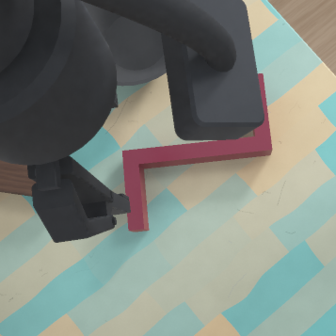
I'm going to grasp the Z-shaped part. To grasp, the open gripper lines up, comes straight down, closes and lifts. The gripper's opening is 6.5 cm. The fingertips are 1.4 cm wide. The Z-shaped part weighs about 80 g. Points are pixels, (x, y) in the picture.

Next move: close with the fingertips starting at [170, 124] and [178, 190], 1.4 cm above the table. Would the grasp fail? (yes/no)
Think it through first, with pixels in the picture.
Way in: clear.
The fingers overlap it by 1.0 cm from their tips.
Width at the pads: 1.4 cm
Once gripped, the pads press on it head-on.
Weight: about 80 g
Center of mass: [198, 153], 2.2 cm horizontally from the middle of where it's gripped
The pads can hold that.
Answer: no
